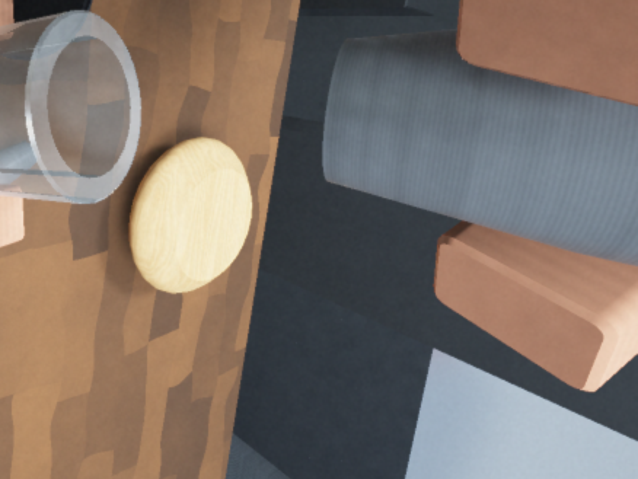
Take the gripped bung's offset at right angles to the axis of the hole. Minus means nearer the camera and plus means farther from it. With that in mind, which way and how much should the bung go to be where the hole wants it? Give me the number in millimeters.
-1 mm

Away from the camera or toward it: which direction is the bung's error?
Away from the camera.

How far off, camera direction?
1 mm too far from the camera.

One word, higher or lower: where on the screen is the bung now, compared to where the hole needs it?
lower

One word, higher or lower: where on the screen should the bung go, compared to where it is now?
higher

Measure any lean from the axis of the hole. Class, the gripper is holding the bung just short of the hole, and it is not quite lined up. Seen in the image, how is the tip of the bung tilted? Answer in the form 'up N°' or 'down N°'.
up 8°

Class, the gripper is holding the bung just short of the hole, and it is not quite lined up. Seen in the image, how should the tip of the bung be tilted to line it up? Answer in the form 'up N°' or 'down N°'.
down 8°

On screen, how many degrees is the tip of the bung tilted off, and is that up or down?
8°, up

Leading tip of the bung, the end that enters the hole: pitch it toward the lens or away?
Away

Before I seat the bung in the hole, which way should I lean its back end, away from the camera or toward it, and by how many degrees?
Toward the camera, by 2 degrees.

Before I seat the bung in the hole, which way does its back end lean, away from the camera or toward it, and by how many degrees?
Away from the camera, by 2 degrees.
